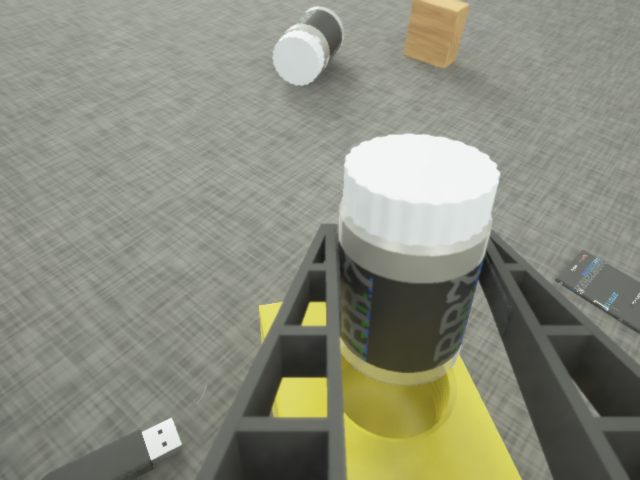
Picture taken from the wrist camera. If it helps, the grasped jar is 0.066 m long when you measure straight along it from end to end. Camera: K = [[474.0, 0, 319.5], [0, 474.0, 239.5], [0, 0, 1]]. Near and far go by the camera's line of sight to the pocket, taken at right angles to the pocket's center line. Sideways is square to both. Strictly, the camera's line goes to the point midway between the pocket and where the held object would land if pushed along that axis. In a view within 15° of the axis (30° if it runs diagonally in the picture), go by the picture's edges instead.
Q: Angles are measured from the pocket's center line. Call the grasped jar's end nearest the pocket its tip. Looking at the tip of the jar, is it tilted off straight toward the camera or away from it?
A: Toward
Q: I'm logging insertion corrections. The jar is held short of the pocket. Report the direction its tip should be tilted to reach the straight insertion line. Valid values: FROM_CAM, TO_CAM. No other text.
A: FROM_CAM
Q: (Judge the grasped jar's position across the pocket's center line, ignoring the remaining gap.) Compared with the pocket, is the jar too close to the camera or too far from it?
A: Too far
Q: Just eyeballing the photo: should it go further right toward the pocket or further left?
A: It should go further right.
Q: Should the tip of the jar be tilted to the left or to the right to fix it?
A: The tip should be tilted to the left.
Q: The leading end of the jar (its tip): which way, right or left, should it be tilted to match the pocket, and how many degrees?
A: Left, 6°
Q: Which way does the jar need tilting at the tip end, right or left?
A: Left
